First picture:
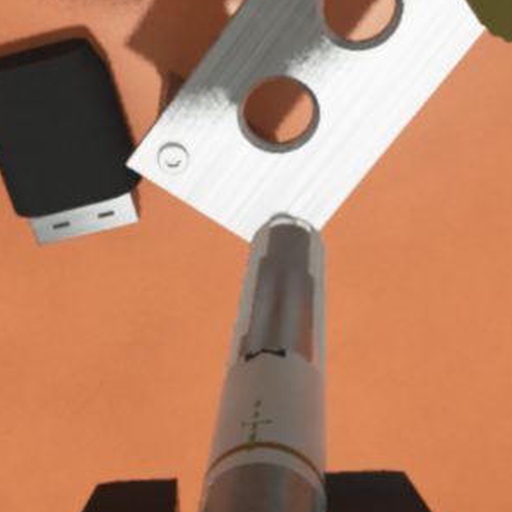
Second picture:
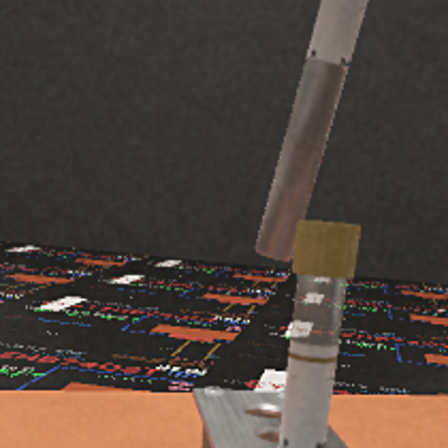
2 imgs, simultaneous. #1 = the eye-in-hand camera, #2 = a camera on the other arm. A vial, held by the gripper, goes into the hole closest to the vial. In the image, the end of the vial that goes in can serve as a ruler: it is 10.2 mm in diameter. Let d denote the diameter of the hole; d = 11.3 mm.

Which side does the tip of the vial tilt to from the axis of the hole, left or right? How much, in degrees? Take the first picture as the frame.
4° right

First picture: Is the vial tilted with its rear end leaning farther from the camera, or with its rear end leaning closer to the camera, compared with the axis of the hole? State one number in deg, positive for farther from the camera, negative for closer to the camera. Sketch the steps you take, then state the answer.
Tip at (287, 250)
50 mm back along its center line: (271, 414)
If it were straight, that would be at (315, 490)
The difference has a component of 75.0 px closer to the camera
At about 8.66 px/mm, that's 75.0 / 8.66 = 8.7 mm
Its rear end leans asin(8.7 / 50) = 10° that way, so its tip points farther from the camera
So: -10

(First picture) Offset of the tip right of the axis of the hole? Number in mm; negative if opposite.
-1.1

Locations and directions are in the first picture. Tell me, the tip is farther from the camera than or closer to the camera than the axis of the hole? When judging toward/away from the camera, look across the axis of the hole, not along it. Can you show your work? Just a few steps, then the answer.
The first picture: tip at (287, 250), hole at (278, 115)
The second picture: tip at (273, 256), hole at (264, 410)
Let g be the gap along the axis, d the offset away from the first picture's camera, and s the offset to the right in the first picture
s ≈ -1.1 mm
In the first picture it looks 17.8 mm out along the axis: 0.36 g + 0.93 d + 0.01 s = 17.8
In the second picture it looks 40.0 mm out along the axis: 0.96 g + 0.15 d - 0.22 s = 40.0
Solving: g = 40.9 mm, d = 3.3 mm
So: Farther
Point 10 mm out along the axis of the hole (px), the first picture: (281, 138)
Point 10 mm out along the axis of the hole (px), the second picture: (268, 375)
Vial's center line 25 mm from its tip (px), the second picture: (301, 156)
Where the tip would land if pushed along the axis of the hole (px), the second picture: (257, 407)
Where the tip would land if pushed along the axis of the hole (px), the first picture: (274, 134)

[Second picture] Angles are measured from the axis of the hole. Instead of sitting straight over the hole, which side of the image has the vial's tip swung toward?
Left

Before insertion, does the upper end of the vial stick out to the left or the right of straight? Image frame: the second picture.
right

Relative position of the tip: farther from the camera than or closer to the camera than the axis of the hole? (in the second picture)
Farther
